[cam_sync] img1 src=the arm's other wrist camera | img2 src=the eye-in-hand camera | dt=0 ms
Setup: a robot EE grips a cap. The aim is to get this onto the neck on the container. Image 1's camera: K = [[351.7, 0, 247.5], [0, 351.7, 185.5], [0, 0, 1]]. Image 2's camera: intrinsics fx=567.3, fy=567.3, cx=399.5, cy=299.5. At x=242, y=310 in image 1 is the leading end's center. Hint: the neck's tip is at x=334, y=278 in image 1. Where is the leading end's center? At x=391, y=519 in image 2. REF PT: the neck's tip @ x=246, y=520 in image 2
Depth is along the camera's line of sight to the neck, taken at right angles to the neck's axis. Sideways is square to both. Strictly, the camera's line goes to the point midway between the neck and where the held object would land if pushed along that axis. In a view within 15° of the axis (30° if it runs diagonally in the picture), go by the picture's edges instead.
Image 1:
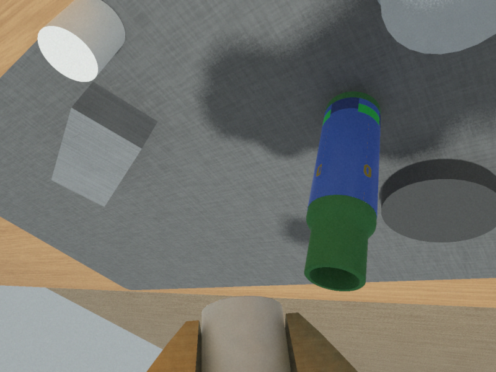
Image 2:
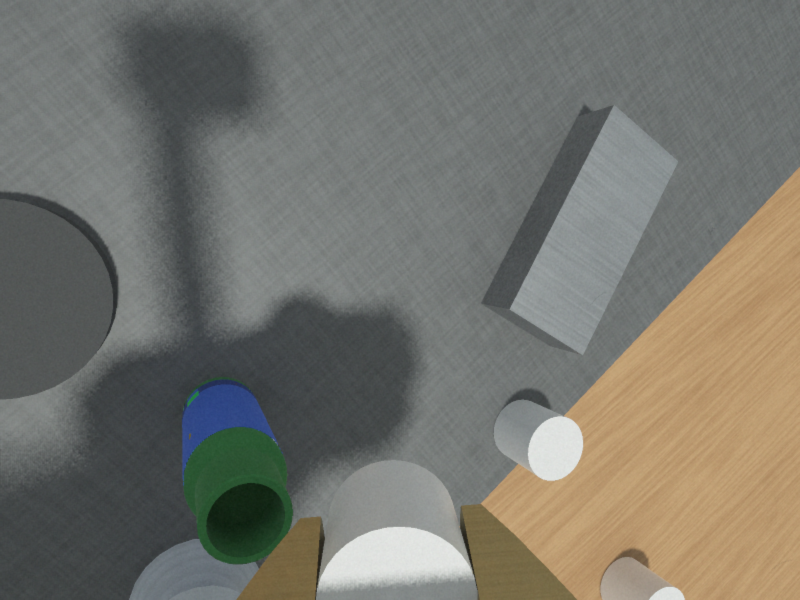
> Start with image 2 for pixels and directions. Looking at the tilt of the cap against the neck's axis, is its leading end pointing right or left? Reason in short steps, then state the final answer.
Leading end at x=391, y=519
20 mm back along its center line: x=396, y=586
If it were straight, that would be at x=436, y=578
The difference has a component of 39.9 px left
At about 6.65 px/mm, that's 39.9 / 6.65 = 6.0 mm
Its tail end leans asin(6.0 / 20) = 17° that way, so its leading end points right
=> right

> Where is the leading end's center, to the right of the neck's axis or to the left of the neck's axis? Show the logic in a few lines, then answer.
Leading end at x=391, y=519, neck at x=246, y=520
Gap along the axis ≈ 15.6 mm
Pushed straight on, it lands at x=366, y=486
Its miss has a component of 122.5 px right
Scale that way ≈ 5.1 px/mm
Offset = 122.5 / 5.1 = 24.0 mm
=> right
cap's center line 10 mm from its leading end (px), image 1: x=244, y=346
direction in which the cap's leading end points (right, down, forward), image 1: [-0.07, -0.79, 0.61]
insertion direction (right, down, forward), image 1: [0.25, -0.77, 0.58]
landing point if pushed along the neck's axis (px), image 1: x=254, y=262
